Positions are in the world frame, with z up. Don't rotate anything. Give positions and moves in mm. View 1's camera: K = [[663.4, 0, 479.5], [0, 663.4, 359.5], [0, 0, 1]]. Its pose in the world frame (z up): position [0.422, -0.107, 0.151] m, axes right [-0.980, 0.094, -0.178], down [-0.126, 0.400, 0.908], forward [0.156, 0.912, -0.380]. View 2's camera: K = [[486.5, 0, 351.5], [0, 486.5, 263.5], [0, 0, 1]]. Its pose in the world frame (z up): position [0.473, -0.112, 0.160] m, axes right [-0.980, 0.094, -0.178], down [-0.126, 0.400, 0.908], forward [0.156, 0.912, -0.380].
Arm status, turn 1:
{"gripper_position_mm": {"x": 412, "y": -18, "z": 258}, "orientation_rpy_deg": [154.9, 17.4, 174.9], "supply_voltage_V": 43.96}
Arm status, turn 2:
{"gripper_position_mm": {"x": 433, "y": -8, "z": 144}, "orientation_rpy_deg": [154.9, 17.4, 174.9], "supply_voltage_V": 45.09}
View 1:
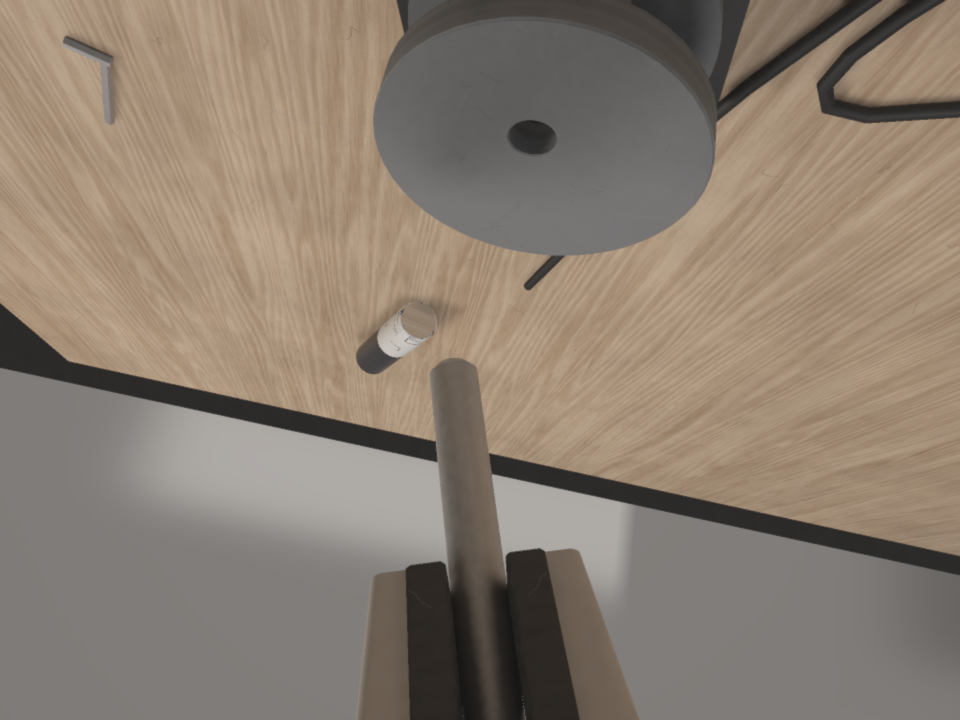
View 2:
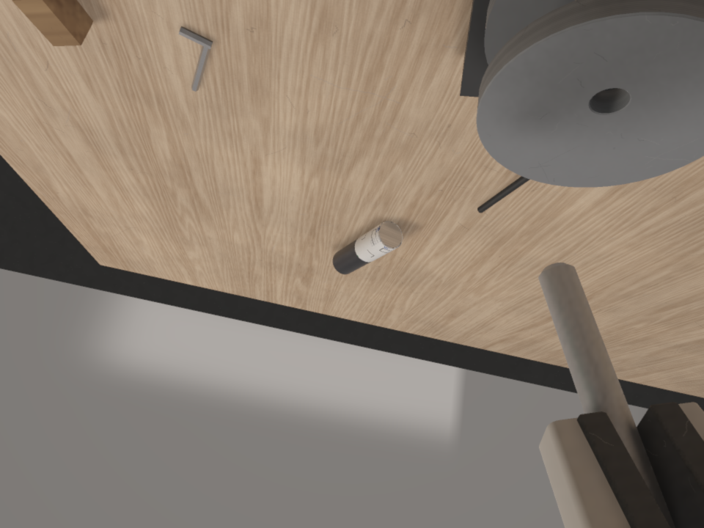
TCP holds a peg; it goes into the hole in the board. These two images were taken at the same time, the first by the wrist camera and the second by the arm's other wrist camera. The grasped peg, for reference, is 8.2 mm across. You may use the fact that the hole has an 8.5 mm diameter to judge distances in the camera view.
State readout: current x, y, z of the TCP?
{"x": 433, "y": -8, "z": 144}

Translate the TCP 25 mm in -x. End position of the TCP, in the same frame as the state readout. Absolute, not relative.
{"x": 408, "y": -8, "z": 144}

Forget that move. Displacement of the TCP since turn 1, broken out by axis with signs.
{"x": 21, "y": 10, "z": -114}
